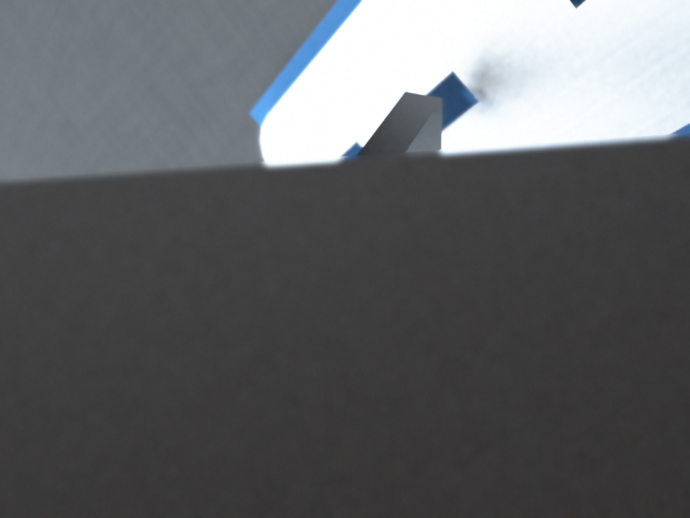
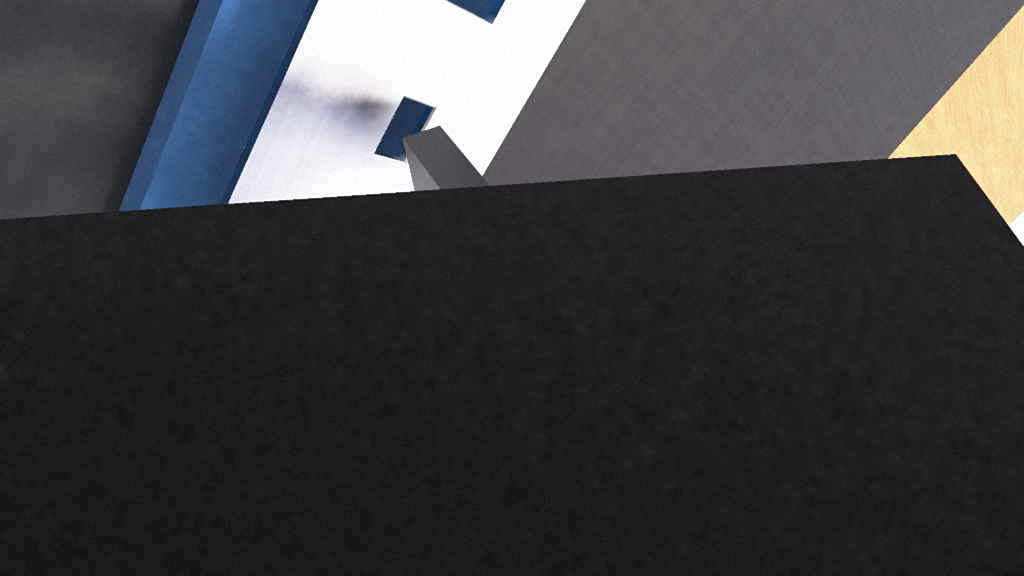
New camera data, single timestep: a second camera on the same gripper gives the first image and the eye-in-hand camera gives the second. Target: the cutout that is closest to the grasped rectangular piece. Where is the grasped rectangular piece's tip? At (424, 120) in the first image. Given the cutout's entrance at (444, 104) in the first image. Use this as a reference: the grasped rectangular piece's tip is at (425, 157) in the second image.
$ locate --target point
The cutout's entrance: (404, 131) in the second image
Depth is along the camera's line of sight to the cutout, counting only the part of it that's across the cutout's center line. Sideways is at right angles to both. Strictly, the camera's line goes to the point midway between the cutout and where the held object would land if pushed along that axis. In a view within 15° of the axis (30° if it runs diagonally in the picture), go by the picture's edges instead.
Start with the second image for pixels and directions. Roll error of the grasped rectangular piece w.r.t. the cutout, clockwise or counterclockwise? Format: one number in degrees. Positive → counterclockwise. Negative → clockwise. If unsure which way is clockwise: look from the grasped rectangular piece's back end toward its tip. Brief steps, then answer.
Across its tip, its midline runs from (407, 164) to (443, 151)
Matched to the cutout, that would run from (409, 152) to (441, 163)
So it's rolled about 41° counterclockwise
So: +41

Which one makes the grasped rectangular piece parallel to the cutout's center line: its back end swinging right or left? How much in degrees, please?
4 deg right

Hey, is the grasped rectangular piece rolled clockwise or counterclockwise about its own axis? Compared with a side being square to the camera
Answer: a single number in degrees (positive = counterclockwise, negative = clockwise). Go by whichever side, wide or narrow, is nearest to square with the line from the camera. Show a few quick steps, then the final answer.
Across its tip, its midline runs from (407, 164) to (443, 151)
Square to the camera, that would run from (410, 169) to (441, 146)
So it's rolled about 22° clockwise
So: -22

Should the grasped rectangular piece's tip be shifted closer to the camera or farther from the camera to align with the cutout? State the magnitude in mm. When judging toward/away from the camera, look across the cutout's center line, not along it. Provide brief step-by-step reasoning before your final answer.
The second image: tip at (425, 157), cutout at (404, 131)
The first image: tip at (424, 120), cutout at (444, 104)
Let g be the gap along the axis, d the offset away from the second image's camera, and s the offset to the right in the second image
s ≈ -0.6 mm
In the second image it looks 5.3 mm out along the axis: 0.68 g + 0.73 d = 5.3
In the first image it looks 4.1 mm out along the axis: 0.62 g - 0.3 d + 0.72 s = 4.1
Solving: g = 7.5 mm, d = 0.3 mm
So: 0.3 mm closer

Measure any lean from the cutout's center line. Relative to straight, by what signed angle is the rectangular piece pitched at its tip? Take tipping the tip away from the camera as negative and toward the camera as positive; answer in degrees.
-8°

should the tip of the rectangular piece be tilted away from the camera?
no
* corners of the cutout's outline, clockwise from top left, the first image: (413, 105), (451, 71), (477, 103), (437, 135)
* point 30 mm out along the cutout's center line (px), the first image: (345, 190)
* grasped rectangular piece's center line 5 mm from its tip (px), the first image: (413, 137)
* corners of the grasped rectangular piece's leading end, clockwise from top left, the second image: (401, 136), (439, 124), (448, 177), (413, 190)
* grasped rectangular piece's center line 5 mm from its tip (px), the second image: (437, 173)
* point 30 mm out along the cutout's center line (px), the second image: (505, 234)
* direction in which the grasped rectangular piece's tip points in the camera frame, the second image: [-0.45, -0.61, 0.66]
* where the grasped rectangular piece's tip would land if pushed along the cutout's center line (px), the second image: (403, 135)
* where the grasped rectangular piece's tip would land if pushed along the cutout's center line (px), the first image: (446, 102)
